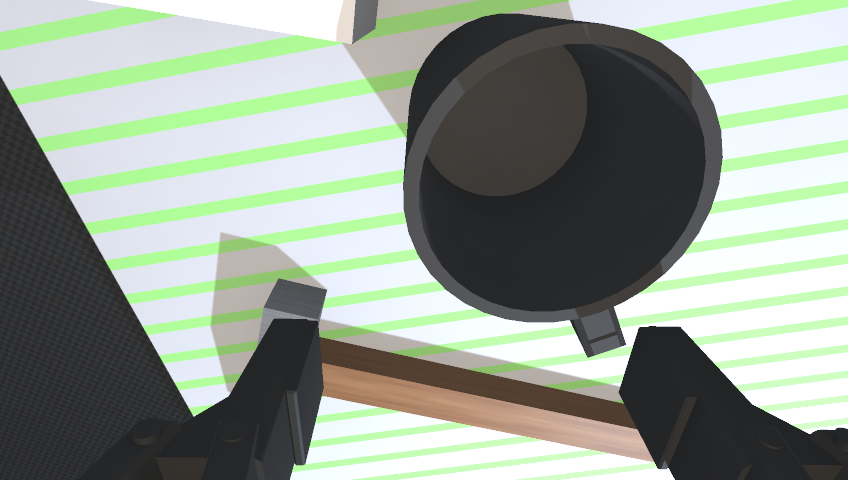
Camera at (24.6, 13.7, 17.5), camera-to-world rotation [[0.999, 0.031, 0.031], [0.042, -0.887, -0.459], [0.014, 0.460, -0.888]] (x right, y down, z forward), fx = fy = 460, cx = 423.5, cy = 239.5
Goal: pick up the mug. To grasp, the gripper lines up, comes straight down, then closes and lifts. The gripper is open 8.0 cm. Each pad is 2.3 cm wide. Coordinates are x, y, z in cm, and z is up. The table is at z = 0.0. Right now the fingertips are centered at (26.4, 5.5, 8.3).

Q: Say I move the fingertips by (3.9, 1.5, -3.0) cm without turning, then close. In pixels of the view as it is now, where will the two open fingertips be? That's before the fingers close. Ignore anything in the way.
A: (467, 254) and (725, 260)

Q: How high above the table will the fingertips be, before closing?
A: 5.4 cm

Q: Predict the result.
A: A finger hits the mug on the way in.
